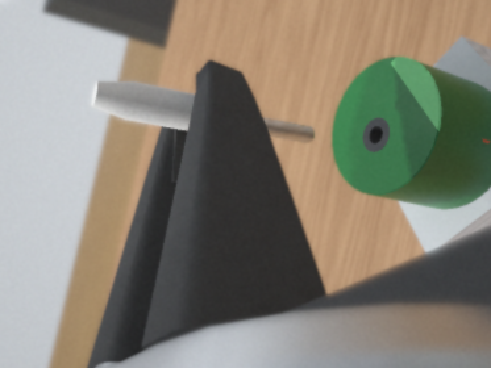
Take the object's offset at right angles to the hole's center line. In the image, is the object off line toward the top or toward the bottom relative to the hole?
Toward the bottom
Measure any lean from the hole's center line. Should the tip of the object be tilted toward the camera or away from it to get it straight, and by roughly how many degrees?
Away from the camera, 3.8°
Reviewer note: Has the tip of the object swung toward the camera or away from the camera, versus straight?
The tip has swung 3.8° toward the camera.
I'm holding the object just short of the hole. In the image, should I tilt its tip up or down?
Down
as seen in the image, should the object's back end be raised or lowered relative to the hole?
it should be raised.
